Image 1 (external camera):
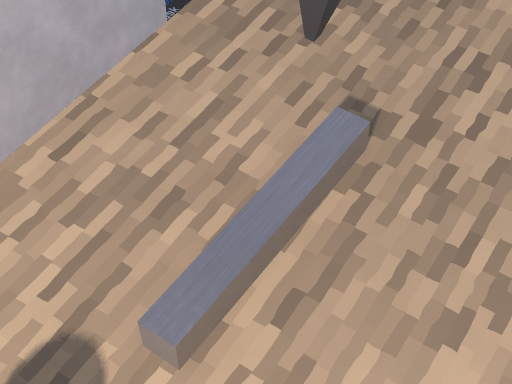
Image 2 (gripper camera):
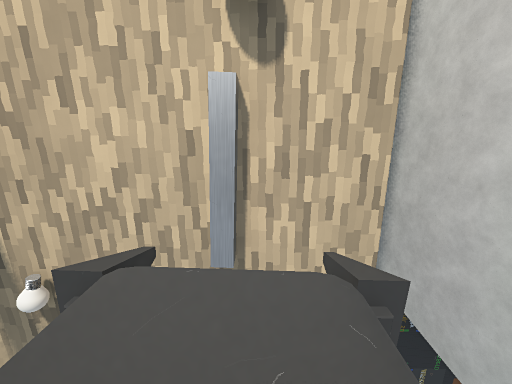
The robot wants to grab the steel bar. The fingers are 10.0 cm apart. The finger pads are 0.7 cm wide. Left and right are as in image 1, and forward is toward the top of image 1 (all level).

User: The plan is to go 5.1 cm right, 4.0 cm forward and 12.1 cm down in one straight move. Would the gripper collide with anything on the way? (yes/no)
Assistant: no
